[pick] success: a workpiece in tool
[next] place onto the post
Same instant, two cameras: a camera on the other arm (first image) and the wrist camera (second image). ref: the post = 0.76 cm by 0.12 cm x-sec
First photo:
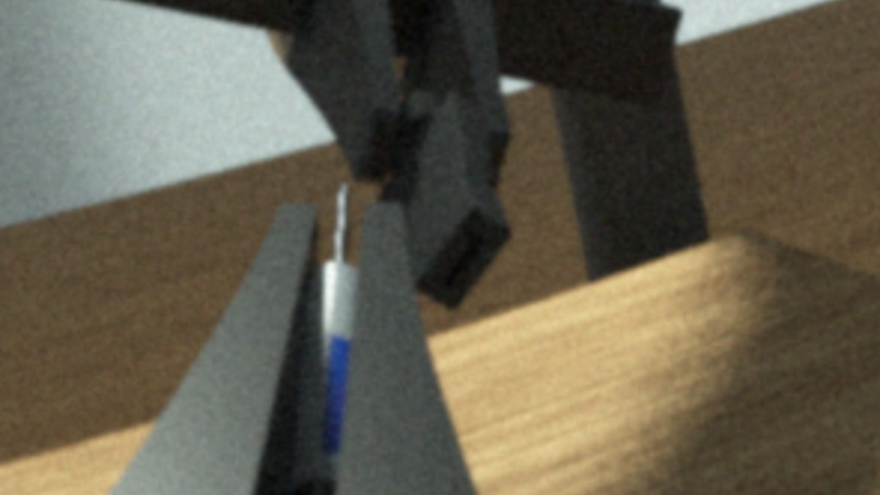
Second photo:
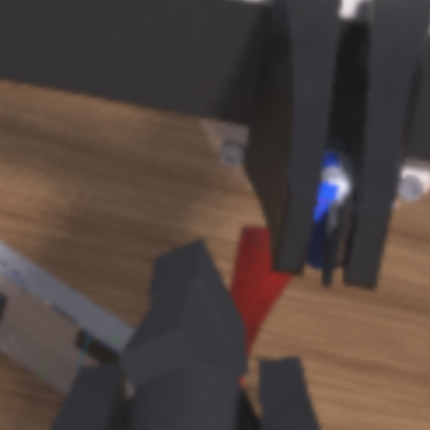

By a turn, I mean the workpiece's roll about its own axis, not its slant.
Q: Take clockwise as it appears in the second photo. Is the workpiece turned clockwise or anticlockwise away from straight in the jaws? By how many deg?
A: Anticlockwise, 22 degrees

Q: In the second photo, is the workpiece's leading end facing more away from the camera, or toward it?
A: Away

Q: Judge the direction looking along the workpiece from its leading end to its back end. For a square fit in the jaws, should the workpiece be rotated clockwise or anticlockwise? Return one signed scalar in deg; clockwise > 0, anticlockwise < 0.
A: -22

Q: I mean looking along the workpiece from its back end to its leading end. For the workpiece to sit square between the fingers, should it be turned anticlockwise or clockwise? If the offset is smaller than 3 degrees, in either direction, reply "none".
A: Clockwise
